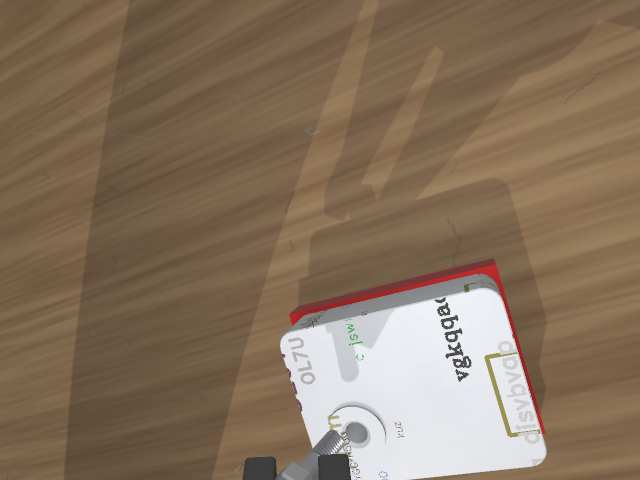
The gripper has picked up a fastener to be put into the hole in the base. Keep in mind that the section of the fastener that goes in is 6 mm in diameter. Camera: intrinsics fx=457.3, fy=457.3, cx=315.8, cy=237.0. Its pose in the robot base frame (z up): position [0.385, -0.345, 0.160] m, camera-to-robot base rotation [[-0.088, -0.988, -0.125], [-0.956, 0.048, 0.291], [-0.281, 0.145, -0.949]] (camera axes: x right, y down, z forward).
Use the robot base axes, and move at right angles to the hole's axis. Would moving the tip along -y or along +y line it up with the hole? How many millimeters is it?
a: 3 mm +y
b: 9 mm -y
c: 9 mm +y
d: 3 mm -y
d
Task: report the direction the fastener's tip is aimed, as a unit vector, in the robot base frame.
[0.06, -0.27, -0.96]
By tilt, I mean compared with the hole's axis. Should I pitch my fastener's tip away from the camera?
Yes.
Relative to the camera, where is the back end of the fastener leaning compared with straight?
Away from the camera
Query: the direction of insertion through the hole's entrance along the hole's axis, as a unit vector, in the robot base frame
[0.00, 0.00, -1.00]
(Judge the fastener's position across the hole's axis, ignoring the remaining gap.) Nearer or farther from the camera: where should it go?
farther
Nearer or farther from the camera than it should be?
nearer
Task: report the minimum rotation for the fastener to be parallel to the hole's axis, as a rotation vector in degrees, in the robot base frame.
[16, 3, 0]
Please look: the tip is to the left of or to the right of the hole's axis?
Left
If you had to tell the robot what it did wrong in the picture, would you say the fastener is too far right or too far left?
I'd say it's too far left.
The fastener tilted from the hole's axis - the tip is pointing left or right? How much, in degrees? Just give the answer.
13° right
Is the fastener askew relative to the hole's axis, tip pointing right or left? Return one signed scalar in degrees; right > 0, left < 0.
13
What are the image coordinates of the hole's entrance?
[355, 434]
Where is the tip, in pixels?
[336, 438]
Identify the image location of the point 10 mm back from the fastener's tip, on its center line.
[317, 459]
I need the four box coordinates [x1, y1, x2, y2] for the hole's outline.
[344, 424, 366, 445]
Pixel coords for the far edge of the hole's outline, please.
[352, 444]
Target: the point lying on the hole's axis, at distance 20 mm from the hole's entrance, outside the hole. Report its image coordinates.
[341, 475]
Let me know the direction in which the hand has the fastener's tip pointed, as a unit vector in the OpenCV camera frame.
[0.53, -0.21, 0.82]
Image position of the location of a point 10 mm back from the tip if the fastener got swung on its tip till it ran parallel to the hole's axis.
[327, 459]
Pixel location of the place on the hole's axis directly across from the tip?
[347, 458]
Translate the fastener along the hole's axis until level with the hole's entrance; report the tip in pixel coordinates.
[345, 416]
